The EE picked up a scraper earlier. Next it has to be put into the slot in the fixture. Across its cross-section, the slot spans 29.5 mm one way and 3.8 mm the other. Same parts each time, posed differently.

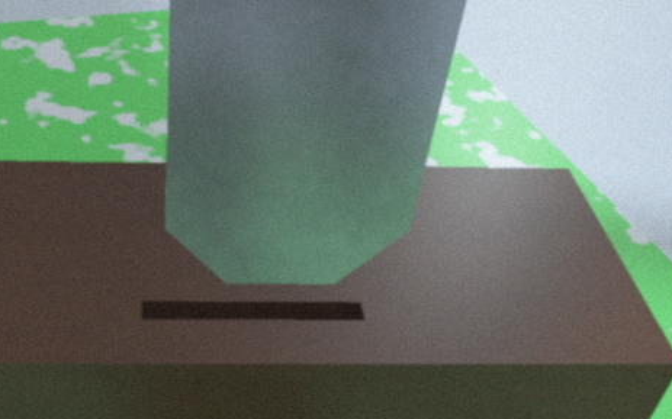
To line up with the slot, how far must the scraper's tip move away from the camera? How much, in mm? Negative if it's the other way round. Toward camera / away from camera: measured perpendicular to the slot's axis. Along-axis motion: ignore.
5.9

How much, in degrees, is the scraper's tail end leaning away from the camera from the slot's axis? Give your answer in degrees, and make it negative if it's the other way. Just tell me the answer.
0

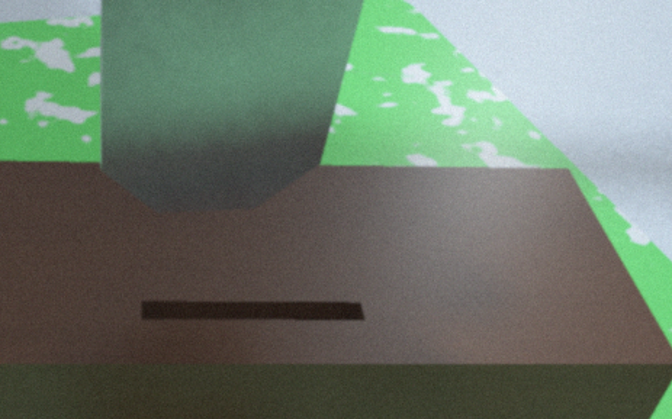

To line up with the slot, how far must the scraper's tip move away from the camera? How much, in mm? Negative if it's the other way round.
-9.4

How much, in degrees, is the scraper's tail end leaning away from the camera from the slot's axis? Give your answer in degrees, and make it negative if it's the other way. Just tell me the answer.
-11

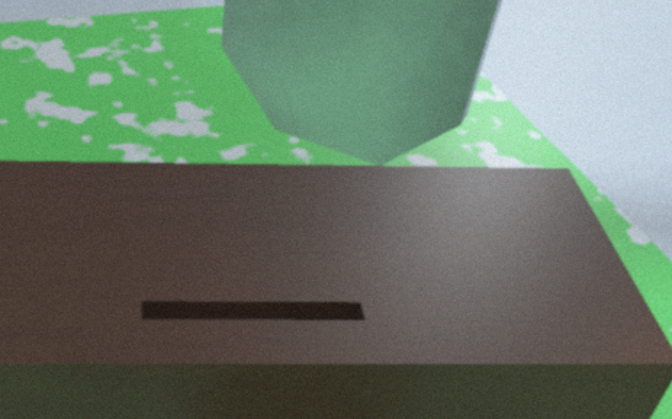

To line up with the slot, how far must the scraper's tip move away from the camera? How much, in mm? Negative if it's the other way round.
-1.3

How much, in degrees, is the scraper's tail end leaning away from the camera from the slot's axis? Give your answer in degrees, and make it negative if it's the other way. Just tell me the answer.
-4
